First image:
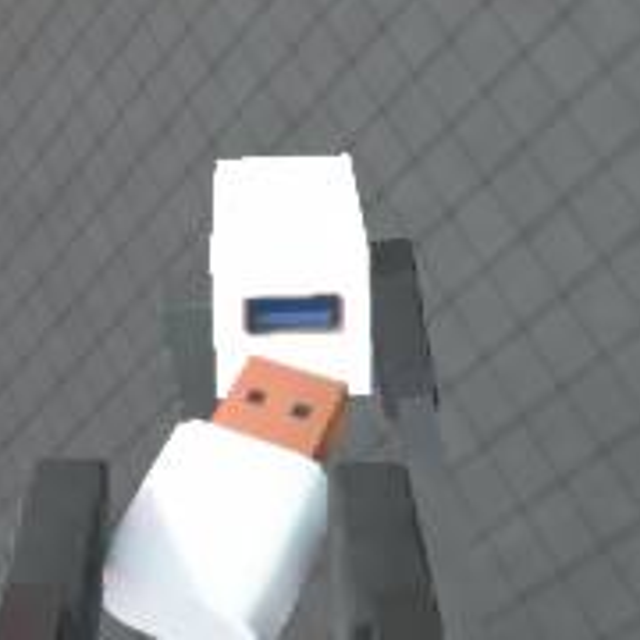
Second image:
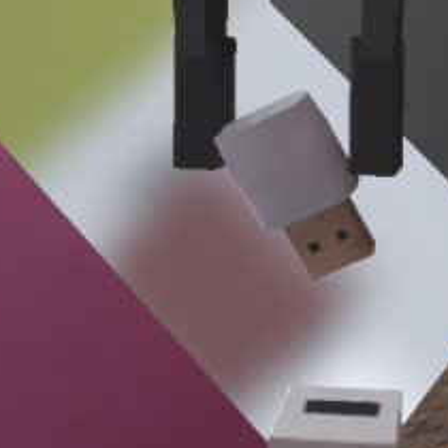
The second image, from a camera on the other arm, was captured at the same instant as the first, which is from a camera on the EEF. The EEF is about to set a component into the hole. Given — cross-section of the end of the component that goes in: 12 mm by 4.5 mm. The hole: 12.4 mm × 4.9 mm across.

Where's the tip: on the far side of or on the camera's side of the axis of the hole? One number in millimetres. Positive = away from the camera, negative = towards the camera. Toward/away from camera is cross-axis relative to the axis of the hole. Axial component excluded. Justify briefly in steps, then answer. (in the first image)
The first image: tip at (300, 380), hole at (293, 314)
The second image: tip at (344, 261), hole at (341, 408)
Let g be the gap along the axis, d the offset away from the first image's camera, and s the offset to the right in the first image
s ≈ 0.3 mm
In the first image it looks 6.9 mm out along the axis: 0.47 g + 0.88 d = 6.9
In the second image it looks 23.6 mm out along the axis: 0.91 g - 0.41 d - 0.04 s = 23.6
Solving: g = 23.8 mm, d = -4.9 mm
Answer: -4.9
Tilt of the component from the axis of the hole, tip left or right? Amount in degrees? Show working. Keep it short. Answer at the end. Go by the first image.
Tip at (300, 380)
30 mm back along its center line: (176, 617)
If it were straight, that would be at (313, 565)
The difference has a component of 142.9 px left
At about 10.91 px/mm, that's 142.9 / 10.91 = 13.1 mm
Its rear end leans asin(13.1 / 30) = 26° that way, so its tip points right
Answer: 26° right
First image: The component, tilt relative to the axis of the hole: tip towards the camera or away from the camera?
towards
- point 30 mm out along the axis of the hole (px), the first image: (303, 454)
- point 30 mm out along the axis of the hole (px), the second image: (340, 232)
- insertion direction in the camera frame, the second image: [0.00, 1.00, 0.05]
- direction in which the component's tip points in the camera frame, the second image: [0.46, 0.85, 0.25]
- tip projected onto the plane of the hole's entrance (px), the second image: (345, 396)
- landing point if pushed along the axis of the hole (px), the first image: (292, 279)
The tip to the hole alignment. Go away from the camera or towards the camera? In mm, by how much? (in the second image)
4.7 mm towards
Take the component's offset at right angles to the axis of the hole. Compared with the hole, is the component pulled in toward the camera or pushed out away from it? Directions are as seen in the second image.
Pushed out
